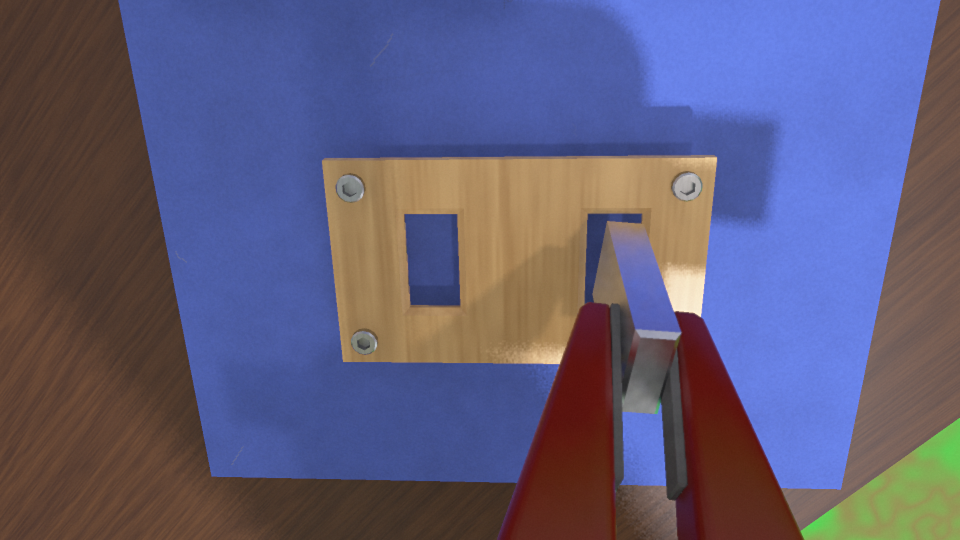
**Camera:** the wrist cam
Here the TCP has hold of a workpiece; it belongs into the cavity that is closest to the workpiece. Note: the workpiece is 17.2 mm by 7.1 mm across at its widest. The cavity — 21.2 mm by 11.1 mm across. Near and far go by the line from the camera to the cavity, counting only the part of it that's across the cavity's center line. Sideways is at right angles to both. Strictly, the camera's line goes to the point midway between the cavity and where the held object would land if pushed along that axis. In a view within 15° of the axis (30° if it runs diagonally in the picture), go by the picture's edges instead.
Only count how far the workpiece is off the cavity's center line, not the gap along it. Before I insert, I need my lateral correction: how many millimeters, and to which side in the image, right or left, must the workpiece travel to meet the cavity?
1.0 mm, left
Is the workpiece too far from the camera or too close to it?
Too close to the camera, by 2.8 mm.
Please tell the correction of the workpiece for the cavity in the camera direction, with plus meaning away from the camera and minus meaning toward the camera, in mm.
+2.8 mm
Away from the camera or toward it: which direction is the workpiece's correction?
Away from the camera.
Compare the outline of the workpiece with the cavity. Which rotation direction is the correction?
Counterclockwise
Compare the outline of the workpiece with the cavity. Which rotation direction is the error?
Clockwise
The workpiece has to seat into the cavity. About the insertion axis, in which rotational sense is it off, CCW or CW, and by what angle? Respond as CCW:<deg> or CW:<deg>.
CW:6
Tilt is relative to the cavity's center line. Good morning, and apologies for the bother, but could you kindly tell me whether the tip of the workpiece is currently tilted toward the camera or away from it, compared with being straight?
Toward
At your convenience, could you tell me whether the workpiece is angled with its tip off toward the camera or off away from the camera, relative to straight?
Toward
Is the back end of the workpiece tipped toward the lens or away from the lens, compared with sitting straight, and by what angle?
Away from the lens, 11°
